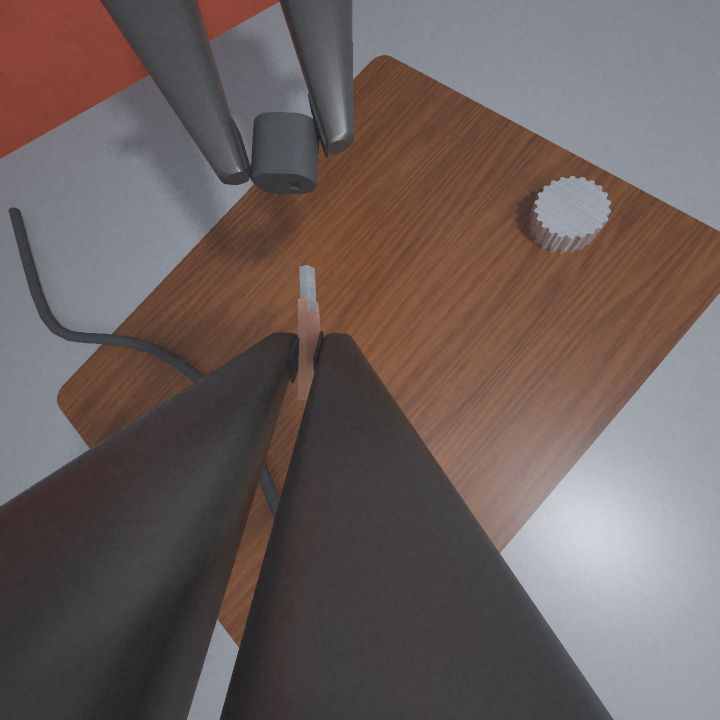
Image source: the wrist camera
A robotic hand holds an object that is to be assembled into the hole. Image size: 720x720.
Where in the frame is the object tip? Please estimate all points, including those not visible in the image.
x=307, y=267
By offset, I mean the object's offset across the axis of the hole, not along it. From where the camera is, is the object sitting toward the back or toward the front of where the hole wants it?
front
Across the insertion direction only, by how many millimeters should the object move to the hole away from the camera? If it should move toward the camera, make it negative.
+6.0 mm
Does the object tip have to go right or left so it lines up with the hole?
Left
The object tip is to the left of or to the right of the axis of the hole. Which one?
Right
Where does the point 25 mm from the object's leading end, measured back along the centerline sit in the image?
x=311, y=364
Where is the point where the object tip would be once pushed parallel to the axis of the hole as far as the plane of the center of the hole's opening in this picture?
x=311, y=175
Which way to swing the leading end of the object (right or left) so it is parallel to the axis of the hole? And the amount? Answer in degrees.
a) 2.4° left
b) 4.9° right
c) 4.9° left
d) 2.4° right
b
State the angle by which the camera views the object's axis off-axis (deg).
71.8°
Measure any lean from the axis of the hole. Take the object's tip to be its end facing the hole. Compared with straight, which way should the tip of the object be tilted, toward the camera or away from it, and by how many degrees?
Toward the camera, 1.6°
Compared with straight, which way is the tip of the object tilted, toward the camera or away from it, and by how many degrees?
Away from the camera, 1.6°
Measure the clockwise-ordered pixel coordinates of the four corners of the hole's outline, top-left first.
x=288, y=181, x=298, y=181, x=301, y=189, x=290, y=188
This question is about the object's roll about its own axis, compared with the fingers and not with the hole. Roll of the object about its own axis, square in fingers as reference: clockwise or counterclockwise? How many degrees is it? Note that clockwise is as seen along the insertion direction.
Can't tell exactly from this view: somewhere between 16.0° counterclockwise and 50.0° counterclockwise. I'd look again from closer, or from another side.
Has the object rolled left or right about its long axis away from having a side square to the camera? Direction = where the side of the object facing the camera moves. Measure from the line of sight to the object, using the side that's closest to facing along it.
Left
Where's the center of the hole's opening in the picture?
x=294, y=185
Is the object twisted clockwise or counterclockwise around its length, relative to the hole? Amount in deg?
Hard to tell from this view: probably between 2.0° clockwise and 32.0° counterclockwise. A closer look or another angle would help.
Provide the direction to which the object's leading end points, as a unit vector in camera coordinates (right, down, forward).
[-0.05, -1.00, 0.07]
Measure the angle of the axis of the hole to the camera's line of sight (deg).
62.5°
